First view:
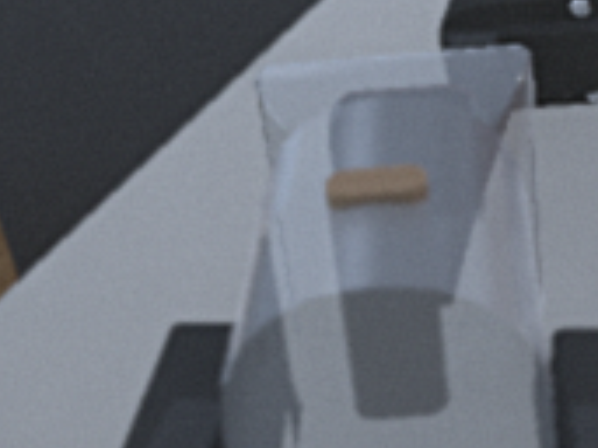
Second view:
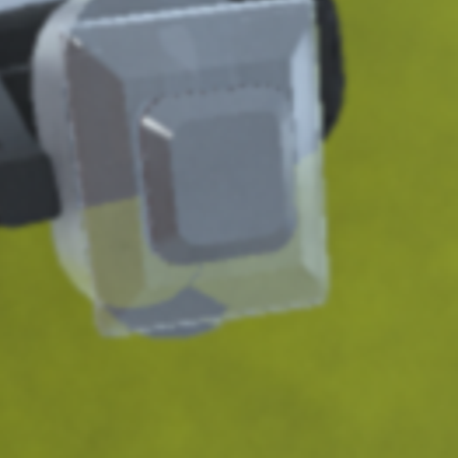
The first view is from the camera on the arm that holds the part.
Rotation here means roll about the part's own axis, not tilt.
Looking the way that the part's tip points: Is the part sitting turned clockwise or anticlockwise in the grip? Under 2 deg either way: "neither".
Anticlockwise
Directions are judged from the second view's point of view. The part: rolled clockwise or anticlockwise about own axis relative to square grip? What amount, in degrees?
Clockwise, 5 deg
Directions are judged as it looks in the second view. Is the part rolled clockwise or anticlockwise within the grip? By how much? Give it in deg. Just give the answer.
Clockwise, 5 deg
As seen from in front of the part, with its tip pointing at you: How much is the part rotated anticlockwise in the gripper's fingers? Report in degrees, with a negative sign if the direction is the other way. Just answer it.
-5
